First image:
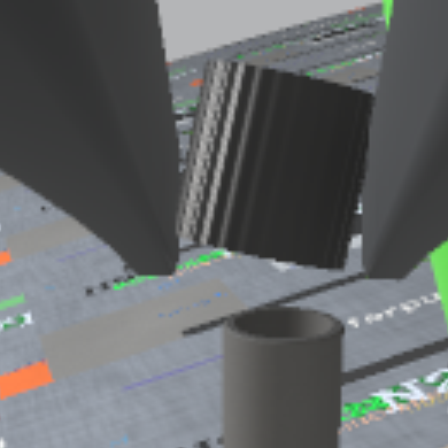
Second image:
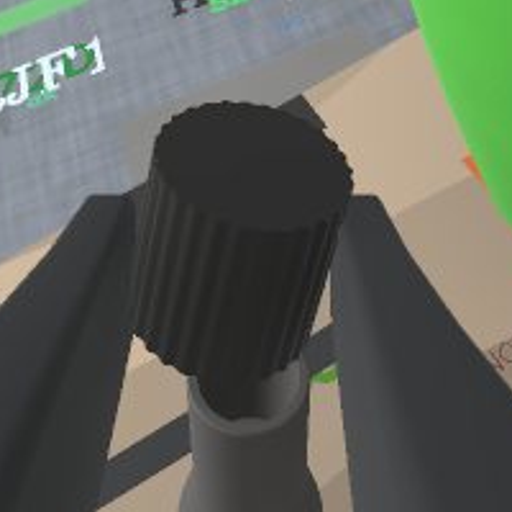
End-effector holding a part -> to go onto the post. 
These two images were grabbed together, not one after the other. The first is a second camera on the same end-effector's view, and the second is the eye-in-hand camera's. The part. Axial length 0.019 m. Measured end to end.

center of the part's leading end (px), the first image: [257, 250]
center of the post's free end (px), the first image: [283, 323]
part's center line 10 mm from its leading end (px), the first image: [276, 161]
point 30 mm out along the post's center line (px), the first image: [288, 47]
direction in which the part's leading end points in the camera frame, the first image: [-0.21, 0.96, 0.18]
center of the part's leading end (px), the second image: [219, 308]
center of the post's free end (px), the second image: [248, 375]
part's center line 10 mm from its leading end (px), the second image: [236, 234]
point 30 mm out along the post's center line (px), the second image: [245, 186]
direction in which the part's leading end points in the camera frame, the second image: [-0.19, 0.87, 0.46]
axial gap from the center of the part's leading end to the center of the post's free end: 7.2 mm
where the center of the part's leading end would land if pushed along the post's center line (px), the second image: [221, 348]
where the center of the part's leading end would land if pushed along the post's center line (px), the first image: [256, 313]
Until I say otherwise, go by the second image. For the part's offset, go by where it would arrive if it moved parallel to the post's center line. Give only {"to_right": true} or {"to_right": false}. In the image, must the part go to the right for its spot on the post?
{"to_right": true}
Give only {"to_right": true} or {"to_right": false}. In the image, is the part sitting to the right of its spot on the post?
{"to_right": false}
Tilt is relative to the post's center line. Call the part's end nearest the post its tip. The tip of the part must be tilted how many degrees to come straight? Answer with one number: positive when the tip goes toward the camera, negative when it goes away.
-10.1°
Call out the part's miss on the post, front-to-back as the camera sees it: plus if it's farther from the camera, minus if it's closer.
+3.4 mm
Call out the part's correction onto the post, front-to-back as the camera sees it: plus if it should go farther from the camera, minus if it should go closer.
-3.4 mm
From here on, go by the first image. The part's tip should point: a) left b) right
b
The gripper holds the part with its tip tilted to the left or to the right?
The tip is tilted to the left.
